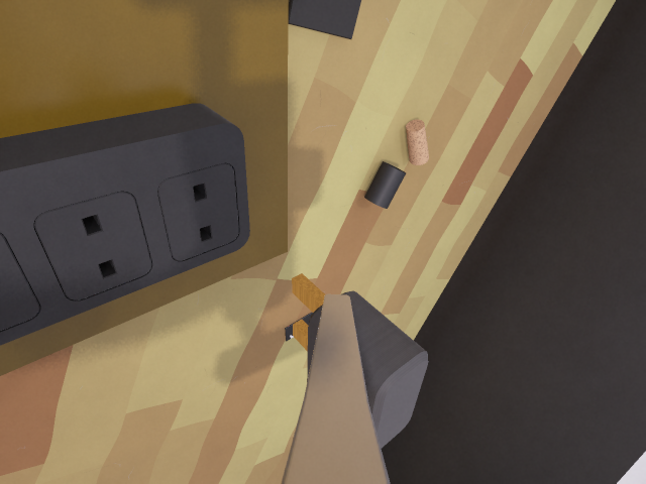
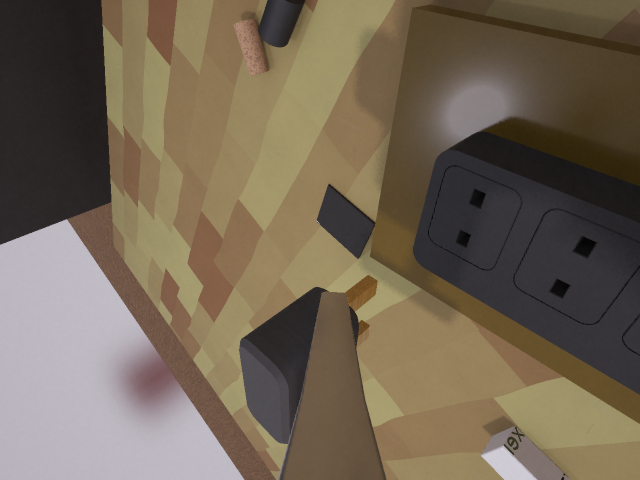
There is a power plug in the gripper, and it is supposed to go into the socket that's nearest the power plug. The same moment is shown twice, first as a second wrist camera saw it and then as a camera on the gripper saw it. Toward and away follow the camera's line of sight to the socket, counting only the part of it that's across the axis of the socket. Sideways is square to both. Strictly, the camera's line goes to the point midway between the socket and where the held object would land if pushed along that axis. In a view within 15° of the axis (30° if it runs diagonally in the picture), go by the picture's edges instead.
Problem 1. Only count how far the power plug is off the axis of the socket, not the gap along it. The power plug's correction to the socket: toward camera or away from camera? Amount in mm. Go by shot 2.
Toward camera, 1.7 mm.
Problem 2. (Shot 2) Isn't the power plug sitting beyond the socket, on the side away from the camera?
Yes
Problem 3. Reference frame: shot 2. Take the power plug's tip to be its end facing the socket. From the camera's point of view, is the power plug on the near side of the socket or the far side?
The far side.
